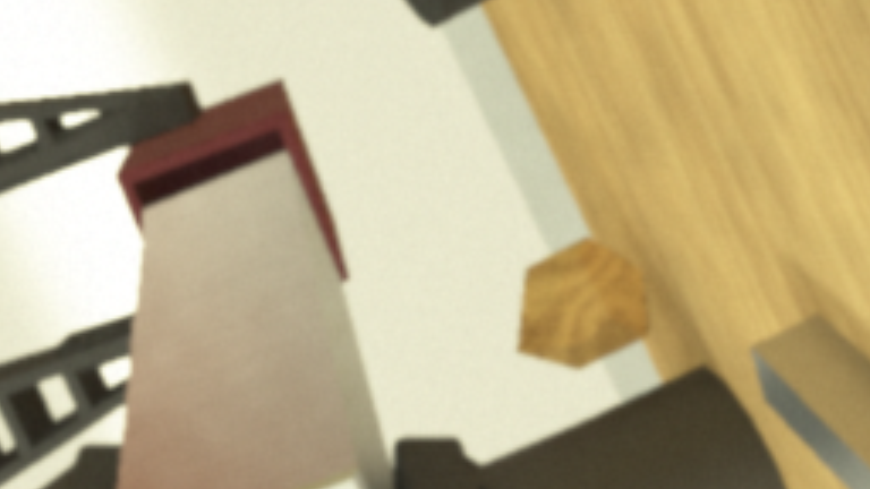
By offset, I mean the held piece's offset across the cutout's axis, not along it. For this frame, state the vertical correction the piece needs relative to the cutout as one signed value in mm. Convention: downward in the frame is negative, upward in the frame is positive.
-3 mm
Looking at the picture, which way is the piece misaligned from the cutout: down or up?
Up
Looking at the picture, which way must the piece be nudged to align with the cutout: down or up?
Down
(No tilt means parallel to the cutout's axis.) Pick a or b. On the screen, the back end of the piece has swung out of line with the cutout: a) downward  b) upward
a
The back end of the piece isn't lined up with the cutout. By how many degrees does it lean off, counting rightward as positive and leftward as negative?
+2°
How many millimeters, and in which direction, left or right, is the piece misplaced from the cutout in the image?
2 mm, right
